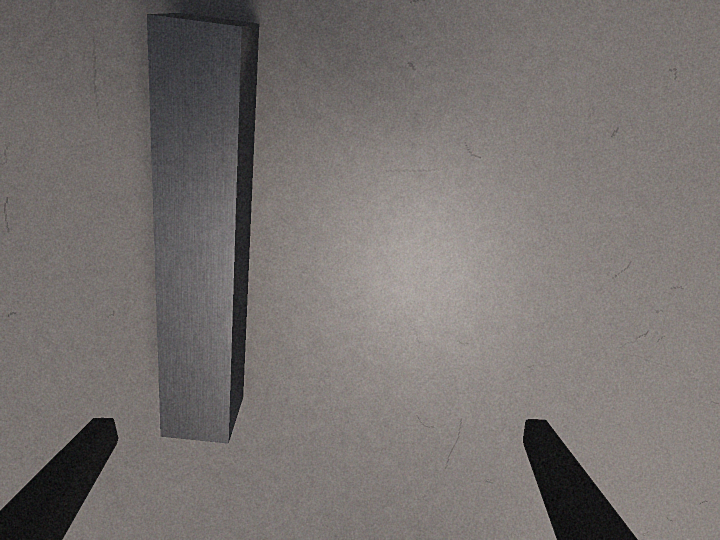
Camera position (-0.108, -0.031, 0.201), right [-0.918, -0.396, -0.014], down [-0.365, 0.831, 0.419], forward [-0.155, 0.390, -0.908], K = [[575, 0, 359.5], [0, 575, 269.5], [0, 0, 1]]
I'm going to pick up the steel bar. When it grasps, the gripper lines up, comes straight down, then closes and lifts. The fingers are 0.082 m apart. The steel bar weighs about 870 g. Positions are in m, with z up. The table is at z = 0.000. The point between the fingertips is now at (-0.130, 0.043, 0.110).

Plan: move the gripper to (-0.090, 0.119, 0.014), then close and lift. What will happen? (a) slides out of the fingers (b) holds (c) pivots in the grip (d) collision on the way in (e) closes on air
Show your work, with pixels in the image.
Open fingertips: (69, 372) and (277, 373)
Their height above the table: 0.014 m
Way in: clear.
The fingers overlap it by 0.014 m from their tips.
Width at the pads: 0.027 m
Once gripped, the pads press on it about 10° from head-on.
Weight: about 870 g
Center of mass: (205, 248), 0.053 m horizontally from the middle of where it's gripped
That's more twist than the pads can resist.
Answer: c

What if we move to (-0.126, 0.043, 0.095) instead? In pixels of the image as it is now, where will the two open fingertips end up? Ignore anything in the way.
(124, 377) and (490, 378)

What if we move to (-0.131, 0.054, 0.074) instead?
(165, 366) and (474, 367)

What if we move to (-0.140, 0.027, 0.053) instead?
(241, 263) and (533, 263)

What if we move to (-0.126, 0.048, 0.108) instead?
(93, 430) and (490, 431)

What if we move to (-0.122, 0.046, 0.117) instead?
(55, 449) and (486, 451)
